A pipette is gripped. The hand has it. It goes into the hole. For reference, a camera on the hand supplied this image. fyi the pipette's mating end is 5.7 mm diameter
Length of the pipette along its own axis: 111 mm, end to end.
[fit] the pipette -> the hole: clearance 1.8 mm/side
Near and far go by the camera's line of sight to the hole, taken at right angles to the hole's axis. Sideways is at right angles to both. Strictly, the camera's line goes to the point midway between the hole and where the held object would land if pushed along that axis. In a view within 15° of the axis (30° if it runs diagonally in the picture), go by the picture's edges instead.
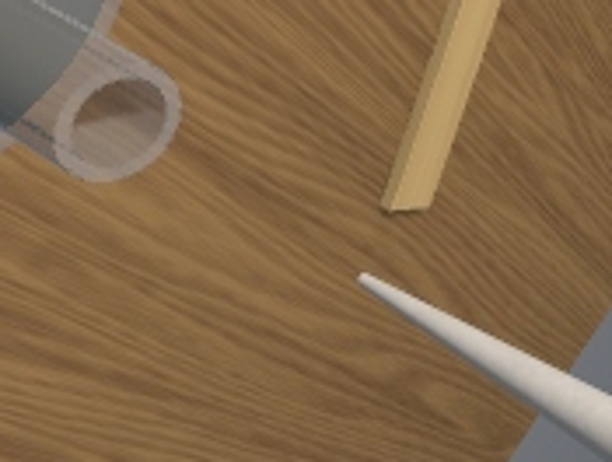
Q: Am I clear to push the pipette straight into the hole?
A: Yes. It's lined up and straight, so guide it straight in.
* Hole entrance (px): (120, 123)
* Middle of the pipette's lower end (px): (362, 279)
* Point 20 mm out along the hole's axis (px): (267, 211)
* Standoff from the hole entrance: 32.6 mm
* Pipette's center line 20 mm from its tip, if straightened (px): (540, 386)
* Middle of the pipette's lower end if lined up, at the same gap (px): (369, 272)
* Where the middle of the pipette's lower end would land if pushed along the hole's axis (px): (112, 128)
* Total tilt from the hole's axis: 0°
